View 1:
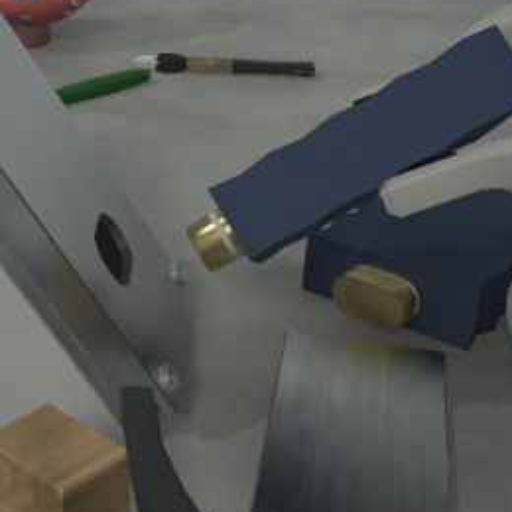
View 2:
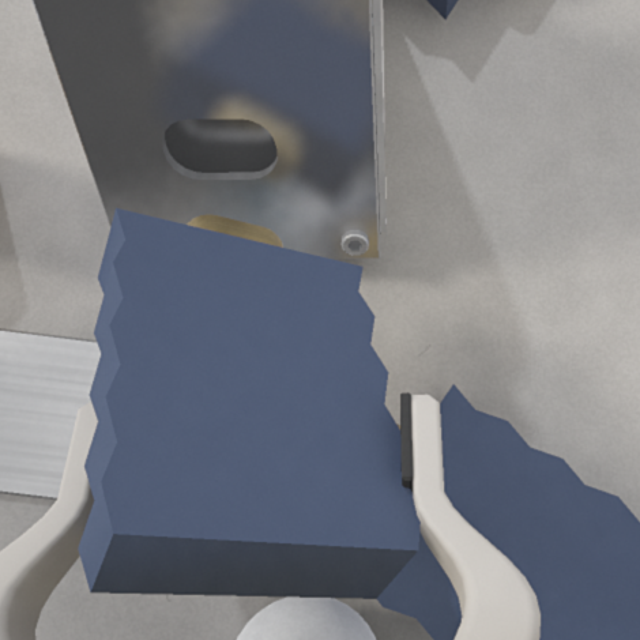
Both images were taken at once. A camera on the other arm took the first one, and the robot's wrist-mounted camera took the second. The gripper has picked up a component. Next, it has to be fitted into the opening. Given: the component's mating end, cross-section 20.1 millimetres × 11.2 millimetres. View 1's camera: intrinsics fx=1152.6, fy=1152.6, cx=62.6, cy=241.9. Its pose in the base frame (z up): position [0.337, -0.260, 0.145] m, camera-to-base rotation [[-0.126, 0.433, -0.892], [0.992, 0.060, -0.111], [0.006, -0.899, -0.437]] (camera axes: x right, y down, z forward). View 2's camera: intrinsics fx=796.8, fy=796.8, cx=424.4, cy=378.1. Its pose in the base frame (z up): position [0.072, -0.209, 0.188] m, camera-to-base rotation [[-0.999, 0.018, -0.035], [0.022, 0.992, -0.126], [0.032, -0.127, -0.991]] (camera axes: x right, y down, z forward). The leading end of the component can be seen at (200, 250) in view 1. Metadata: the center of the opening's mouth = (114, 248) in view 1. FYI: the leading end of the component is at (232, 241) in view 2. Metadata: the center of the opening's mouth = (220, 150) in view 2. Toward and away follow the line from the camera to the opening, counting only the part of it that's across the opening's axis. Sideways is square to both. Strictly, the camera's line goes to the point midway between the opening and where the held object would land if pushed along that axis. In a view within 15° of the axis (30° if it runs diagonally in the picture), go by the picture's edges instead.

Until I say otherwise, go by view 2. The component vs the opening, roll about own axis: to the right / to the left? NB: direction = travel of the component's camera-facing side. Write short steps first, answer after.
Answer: Across its leading end, its midline runs from (184, 230) to (277, 251)
Matched to the opening, that would run from (184, 247) to (280, 235)
So it's rolled about 26° to the right
Answer: right

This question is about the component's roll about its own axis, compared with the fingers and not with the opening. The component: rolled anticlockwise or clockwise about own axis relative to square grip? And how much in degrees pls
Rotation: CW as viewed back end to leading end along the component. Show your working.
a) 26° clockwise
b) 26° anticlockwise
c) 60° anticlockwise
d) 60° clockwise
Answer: Across its leading end, its midline runs from (184, 230) to (277, 251)
Square in the fingers, that would run from (184, 247) to (280, 235)
So it's rolled about 26° clockwise
Answer: a

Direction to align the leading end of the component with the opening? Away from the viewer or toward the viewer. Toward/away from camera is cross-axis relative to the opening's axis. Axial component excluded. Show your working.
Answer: View 2: leading end at (232, 241), opening at (220, 150)
View 1: leading end at (200, 250), opening at (114, 248)
Let g be the gap along the axis, d the offset away from view 2's camera, and s the offset to the right in view 2
s ≈ 6.1 mm
In view 2 it looks 16.4 mm out along the axis: 0.56 g + 0.83 d - 0.03 s = 16.4
In view 1 it looks 16.5 mm out along the axis: 0.95 g + 0.31 s = 16.5
Solving: g = 15.4 mm, d = 9.6 mm
Answer: toward

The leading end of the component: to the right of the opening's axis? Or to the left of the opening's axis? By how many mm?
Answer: right, 6.1 mm

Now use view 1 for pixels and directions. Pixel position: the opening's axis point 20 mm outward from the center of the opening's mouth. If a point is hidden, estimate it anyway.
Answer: (191, 206)

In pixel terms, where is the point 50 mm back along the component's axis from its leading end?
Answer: (400, 134)

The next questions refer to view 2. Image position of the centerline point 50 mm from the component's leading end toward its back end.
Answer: (250, 440)

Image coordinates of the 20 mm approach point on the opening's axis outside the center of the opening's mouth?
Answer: (205, 209)

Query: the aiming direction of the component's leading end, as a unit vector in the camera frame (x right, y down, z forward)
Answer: [-0.21, -0.75, 0.63]

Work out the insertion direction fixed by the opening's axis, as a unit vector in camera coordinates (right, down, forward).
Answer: [-0.04, -0.74, 0.67]

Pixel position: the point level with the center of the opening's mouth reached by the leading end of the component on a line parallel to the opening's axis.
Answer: (241, 196)

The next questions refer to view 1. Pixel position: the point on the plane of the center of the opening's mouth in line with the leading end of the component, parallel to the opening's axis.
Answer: (142, 281)

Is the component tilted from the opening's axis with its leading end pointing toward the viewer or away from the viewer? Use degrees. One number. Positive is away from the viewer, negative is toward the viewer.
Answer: -10

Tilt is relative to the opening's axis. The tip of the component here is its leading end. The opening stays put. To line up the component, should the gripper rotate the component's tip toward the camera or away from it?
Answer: Rotate the tip 10° away from the camera.
